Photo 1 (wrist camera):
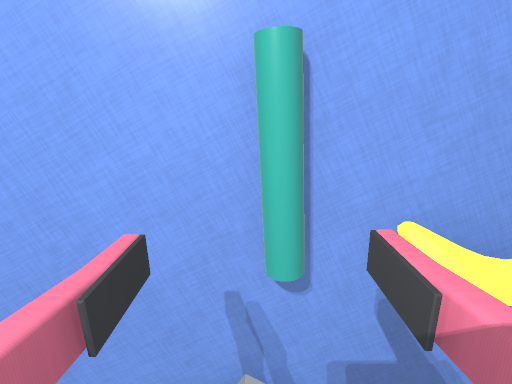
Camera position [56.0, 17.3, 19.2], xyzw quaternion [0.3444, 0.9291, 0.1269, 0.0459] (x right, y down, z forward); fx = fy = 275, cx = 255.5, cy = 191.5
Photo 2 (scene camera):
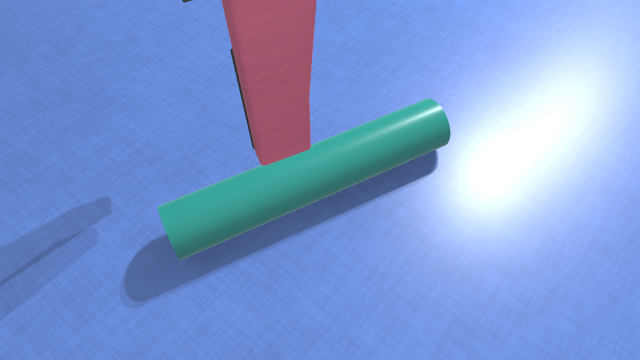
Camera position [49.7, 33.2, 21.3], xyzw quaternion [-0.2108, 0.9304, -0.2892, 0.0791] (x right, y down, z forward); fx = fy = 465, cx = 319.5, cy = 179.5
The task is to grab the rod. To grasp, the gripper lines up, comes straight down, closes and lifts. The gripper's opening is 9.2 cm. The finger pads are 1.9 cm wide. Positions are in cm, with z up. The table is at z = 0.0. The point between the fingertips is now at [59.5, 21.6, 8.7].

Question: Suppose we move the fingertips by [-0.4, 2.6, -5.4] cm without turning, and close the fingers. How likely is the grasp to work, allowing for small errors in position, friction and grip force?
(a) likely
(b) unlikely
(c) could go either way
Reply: b

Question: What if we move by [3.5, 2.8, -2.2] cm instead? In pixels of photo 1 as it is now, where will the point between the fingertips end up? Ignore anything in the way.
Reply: [241, 306]

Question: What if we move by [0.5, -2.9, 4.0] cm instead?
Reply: [170, 262]

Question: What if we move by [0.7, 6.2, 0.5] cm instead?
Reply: [336, 361]

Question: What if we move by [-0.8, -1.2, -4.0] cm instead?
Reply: [253, 193]

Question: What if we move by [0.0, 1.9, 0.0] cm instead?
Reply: [285, 281]

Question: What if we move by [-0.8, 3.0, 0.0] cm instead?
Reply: [317, 288]

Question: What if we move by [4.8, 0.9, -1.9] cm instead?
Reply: [199, 300]

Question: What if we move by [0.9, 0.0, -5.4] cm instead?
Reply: [246, 218]
